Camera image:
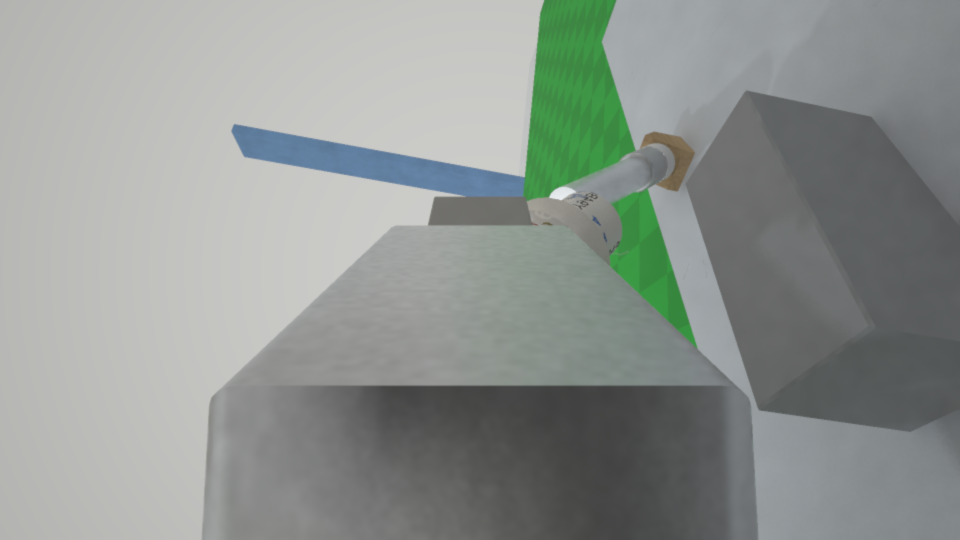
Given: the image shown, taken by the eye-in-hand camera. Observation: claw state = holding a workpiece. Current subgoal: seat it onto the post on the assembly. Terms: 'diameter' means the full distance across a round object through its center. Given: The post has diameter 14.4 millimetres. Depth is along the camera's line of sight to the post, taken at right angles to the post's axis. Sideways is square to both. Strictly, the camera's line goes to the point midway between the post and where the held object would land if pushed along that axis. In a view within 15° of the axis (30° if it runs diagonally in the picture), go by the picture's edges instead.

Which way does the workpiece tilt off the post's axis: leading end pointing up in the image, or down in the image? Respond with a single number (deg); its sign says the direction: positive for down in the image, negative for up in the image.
-6
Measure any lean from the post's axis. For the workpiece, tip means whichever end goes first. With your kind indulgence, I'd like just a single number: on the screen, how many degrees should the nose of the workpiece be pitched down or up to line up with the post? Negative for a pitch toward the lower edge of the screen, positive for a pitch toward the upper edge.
-6°
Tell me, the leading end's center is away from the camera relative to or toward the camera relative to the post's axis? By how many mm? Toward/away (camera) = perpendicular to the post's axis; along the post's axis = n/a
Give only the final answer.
10.7 mm toward
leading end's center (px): [587, 225]
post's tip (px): [565, 207]
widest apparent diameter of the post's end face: 41 px
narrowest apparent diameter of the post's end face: 35 px
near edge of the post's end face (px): [581, 198]
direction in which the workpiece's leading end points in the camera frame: [0.58, -0.43, 0.69]
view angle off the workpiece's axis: 34°
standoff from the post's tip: 10.2 mm
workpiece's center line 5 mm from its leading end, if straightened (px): [580, 230]
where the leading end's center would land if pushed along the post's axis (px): [601, 217]
